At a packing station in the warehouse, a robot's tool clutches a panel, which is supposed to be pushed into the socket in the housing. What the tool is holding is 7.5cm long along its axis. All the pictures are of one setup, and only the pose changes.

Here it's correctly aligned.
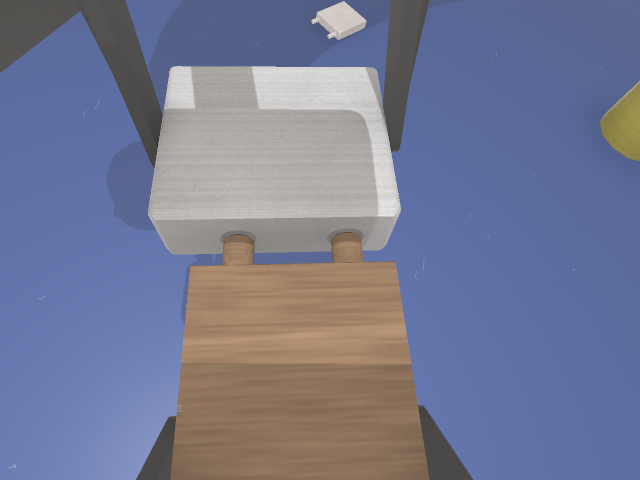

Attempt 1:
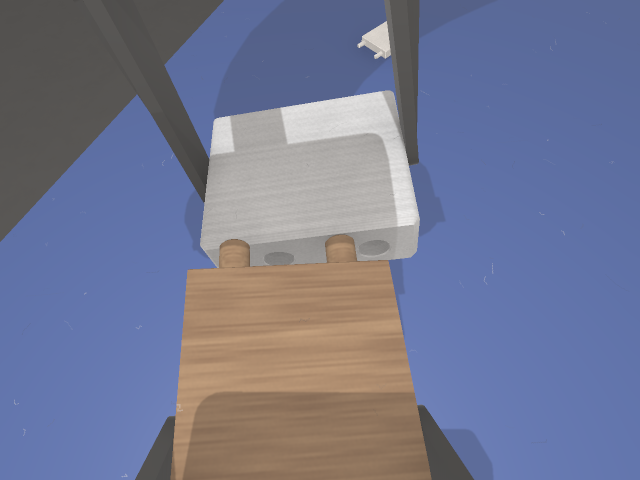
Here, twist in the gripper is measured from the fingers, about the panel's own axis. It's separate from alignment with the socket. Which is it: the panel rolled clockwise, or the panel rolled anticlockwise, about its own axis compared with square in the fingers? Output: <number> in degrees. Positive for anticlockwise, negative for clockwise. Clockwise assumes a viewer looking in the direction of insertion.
0.0
